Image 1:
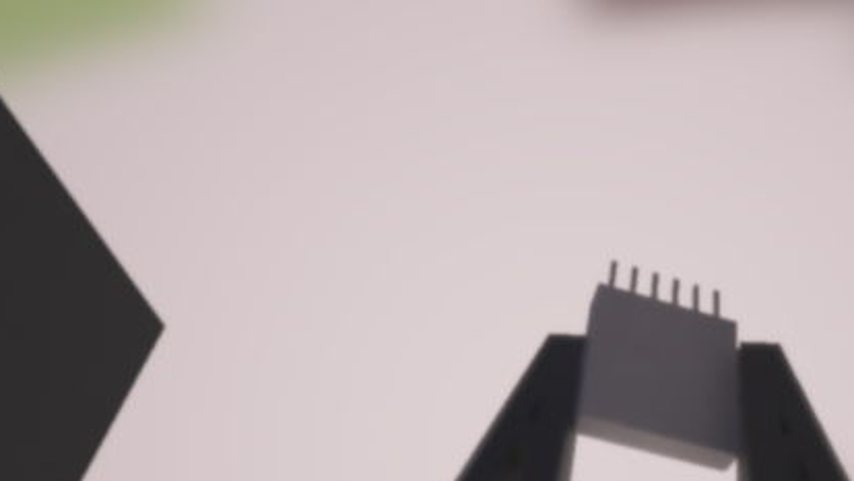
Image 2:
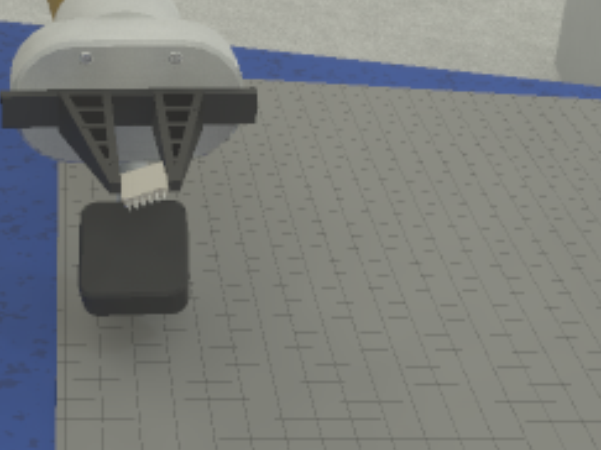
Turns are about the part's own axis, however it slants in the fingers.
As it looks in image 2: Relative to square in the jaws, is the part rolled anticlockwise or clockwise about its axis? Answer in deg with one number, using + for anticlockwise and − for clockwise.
18
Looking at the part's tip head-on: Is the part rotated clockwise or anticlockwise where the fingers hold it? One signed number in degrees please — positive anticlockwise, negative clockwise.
18
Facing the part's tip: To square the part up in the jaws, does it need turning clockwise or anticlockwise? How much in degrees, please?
clockwise, 18°
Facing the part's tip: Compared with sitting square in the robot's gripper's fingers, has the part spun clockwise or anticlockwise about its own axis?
anticlockwise
